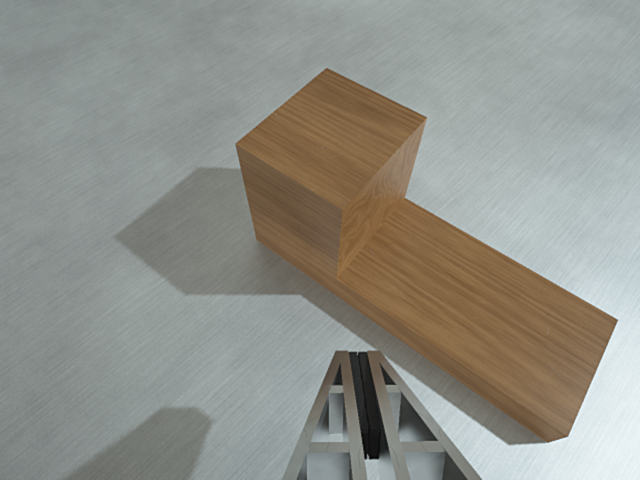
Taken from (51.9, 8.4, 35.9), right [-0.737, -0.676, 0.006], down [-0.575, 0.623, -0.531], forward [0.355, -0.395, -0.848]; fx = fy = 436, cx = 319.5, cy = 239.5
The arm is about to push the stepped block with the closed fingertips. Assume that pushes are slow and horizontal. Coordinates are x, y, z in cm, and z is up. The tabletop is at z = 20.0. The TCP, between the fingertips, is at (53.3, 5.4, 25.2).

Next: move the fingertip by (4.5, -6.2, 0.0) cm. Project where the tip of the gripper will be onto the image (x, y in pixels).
(373, 139)

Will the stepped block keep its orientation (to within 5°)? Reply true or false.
false

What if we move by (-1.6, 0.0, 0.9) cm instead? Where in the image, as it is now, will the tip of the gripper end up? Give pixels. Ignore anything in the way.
(417, 401)
